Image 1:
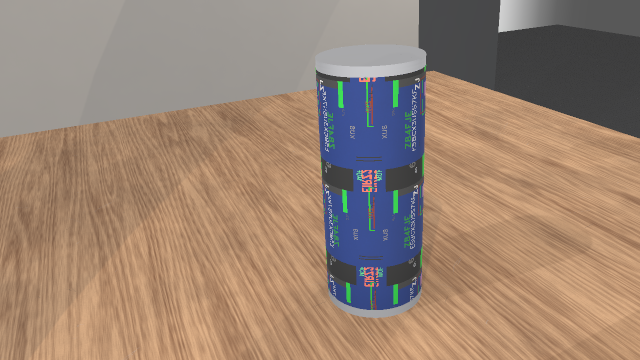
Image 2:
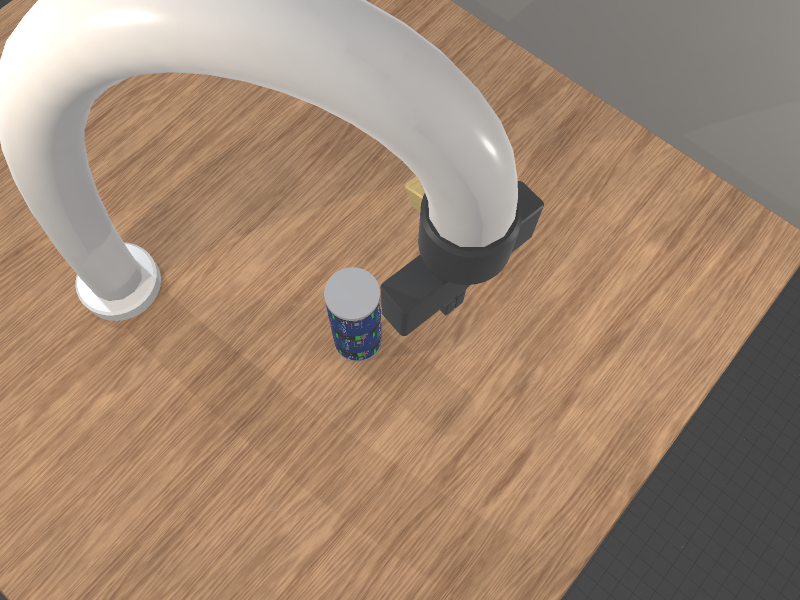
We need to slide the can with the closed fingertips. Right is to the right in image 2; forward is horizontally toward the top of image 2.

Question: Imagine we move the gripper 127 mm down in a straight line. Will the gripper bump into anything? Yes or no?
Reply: No
